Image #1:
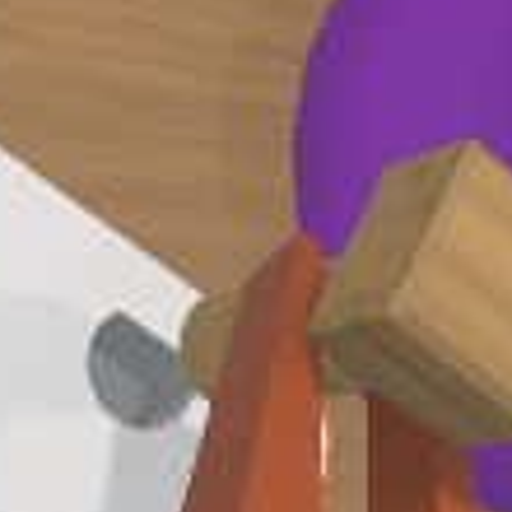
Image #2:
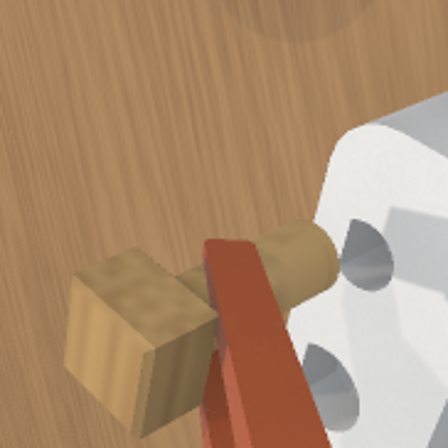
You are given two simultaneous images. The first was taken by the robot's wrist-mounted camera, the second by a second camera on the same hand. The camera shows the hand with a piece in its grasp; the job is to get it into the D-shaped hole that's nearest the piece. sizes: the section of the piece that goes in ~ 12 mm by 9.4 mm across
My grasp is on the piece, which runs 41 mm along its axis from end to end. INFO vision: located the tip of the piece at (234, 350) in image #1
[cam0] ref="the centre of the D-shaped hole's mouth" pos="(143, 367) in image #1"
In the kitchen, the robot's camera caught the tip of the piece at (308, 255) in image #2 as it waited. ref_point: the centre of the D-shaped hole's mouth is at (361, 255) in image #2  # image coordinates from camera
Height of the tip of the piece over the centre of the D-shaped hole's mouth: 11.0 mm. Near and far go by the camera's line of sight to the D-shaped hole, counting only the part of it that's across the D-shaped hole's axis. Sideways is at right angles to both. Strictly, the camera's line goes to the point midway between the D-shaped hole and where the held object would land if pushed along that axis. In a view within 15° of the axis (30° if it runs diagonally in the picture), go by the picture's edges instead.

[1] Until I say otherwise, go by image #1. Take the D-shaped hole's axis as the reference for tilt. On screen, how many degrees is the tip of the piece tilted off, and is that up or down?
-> 2.4°, up
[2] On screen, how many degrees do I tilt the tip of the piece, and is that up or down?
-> 2.4°, down
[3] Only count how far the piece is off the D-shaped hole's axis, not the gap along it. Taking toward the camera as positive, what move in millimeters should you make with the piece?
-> 3.8 mm
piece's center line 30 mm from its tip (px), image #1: (424, 306)
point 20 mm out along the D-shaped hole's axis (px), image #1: (248, 333)
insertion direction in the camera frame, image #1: [-0.56, 0.17, 0.81]
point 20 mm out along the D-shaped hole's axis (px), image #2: (273, 299)
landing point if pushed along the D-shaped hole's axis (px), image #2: (355, 232)
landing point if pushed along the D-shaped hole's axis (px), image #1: (178, 367)
